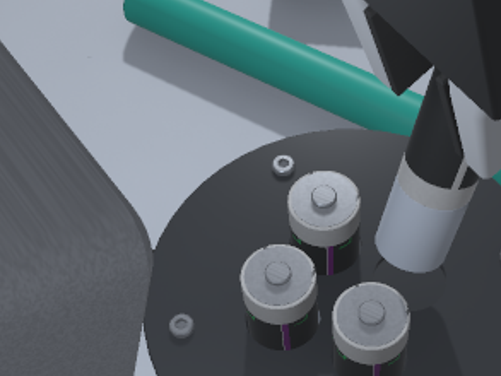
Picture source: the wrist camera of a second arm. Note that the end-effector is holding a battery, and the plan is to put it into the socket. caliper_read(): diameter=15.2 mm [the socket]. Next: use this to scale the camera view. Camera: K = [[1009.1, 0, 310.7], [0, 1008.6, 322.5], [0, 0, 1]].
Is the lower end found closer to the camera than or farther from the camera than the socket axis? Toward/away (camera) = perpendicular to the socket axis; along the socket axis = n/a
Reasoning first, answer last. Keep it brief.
Lower end at [410, 247], socket at [409, 278]
Gap along the axis ≈ 10.9 mm
Pushed straight in, it lands at [407, 275]
Its miss has a component of 2.9 px farther from the camera
Scale that way ≈ 4.18 px/mm
Offset = 2.9 / 4.18 = 0.7 mm
Answer: farther

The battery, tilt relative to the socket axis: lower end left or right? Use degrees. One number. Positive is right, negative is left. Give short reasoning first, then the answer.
Lower end at [410, 247]
20 mm back along its center line: [439, 170]
If it were straight, that would be at [416, 186]
The difference has a component of 21.5 px right
At about 5.58 px/mm, that's 21.5 / 5.58 = 3.9 mm
Its back end leans asin(3.9 / 20) = 11° that way, so its lower end points left
Answer: -11

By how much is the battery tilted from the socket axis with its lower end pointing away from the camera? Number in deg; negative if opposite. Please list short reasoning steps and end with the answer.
Lower end at [410, 247]
20 mm back along its center line: [439, 170]
If it were straight, that would be at [416, 186]
The difference has a component of 21.7 px farther from the camera
At about 4.51 px/mm, that's 21.7 / 4.51 = 4.8 mm
Its back end leans asin(4.8 / 20) = 14° that way, so its lower end points closer to the camera
Answer: -14

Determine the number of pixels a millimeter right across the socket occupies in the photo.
4.9

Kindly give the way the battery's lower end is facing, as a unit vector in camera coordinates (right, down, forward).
[-0.20, 0.64, 0.74]

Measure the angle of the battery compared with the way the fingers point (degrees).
36°
